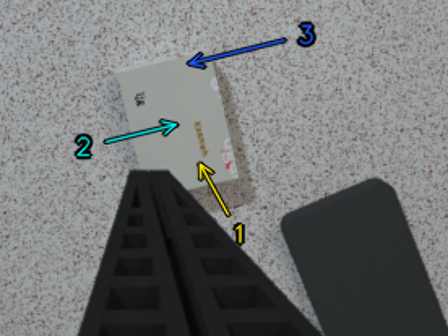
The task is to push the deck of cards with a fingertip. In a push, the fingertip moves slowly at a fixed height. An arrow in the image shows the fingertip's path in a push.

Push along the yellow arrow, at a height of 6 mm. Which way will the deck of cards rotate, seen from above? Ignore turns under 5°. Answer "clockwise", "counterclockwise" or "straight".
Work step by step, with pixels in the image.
The push goes from (228, 214) to (200, 164).
In the image, it goes mostly up.
The center of mass is at (176, 122).
The push's line passes through the center of mass.
Pushing up, through the center of mass, slides it with almost no turn.
Answer: straight
